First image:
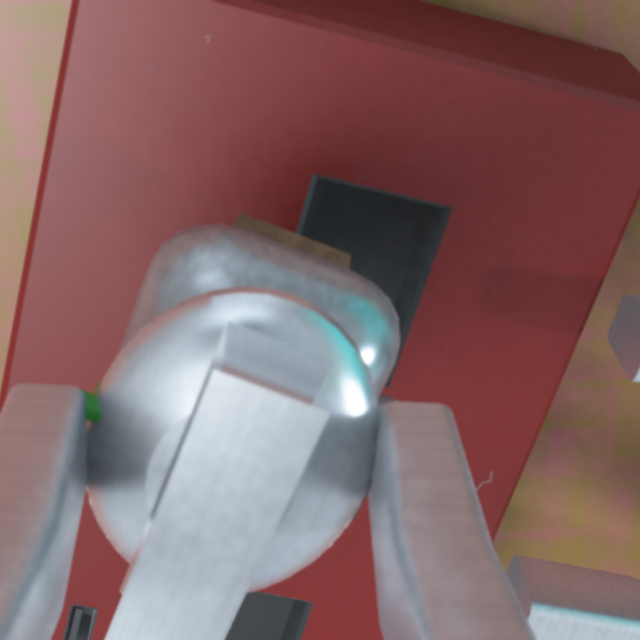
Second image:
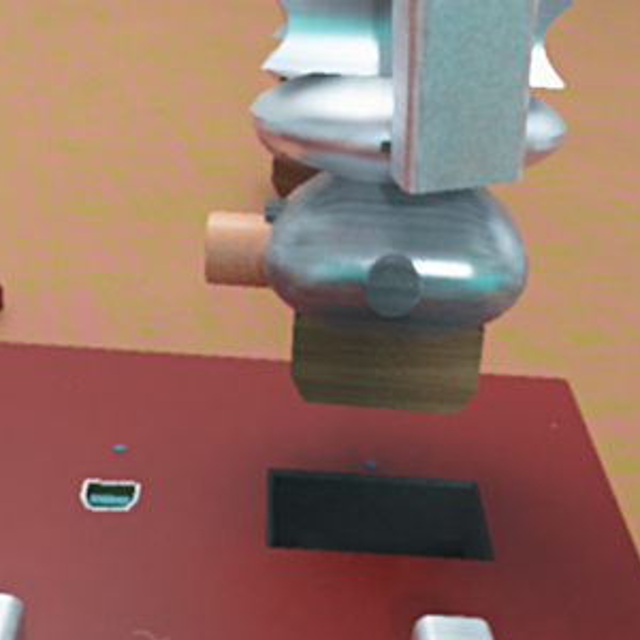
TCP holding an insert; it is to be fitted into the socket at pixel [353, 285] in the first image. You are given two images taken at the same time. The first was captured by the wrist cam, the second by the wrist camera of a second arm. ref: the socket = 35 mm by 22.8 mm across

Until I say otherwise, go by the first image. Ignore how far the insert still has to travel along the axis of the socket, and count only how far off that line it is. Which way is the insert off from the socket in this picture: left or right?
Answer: left
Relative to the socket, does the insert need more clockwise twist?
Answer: No.
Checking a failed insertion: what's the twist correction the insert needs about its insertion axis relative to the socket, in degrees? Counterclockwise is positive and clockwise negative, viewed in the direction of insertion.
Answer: 6°
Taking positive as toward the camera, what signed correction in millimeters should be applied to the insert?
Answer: -5.9 mm
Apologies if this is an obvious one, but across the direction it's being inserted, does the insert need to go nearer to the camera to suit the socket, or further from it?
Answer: further
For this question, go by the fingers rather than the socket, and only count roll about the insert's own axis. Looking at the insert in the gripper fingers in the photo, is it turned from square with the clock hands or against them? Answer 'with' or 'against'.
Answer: with
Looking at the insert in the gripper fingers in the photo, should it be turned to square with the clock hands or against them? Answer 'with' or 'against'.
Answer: against
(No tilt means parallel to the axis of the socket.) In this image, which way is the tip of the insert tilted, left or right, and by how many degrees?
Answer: Right, 7 degrees
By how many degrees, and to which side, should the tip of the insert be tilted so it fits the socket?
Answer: 7° to the left
